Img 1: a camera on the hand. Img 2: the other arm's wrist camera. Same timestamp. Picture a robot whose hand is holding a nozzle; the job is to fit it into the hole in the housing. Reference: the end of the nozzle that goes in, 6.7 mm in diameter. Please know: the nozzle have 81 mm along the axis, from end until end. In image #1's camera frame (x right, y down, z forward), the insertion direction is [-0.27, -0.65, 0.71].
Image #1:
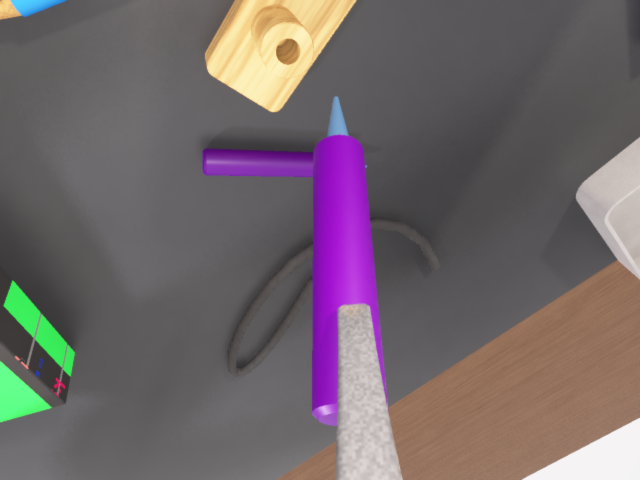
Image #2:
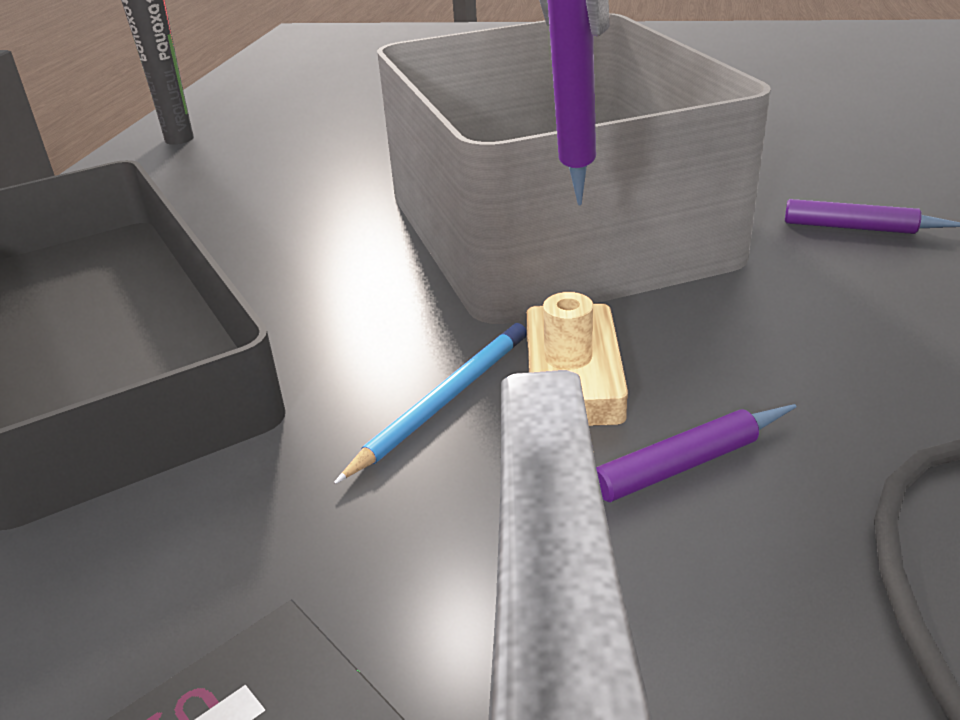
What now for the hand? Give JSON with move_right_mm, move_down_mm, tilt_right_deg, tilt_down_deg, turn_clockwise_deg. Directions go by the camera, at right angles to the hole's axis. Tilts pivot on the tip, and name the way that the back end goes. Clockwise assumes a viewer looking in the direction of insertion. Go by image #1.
{"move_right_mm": -4.6, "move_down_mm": -0.6, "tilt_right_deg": 15, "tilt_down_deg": -12, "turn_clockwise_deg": 0}
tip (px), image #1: [335, 98]
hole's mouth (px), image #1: [288, 51]
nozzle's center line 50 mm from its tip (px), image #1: [342, 254]
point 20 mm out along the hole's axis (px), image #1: [303, 74]
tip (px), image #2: [579, 204]
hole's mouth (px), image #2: [568, 304]
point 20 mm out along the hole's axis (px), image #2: [568, 254]
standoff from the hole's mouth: 37.7 mm
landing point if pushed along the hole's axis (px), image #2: [578, 300]
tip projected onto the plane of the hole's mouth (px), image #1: [302, 52]
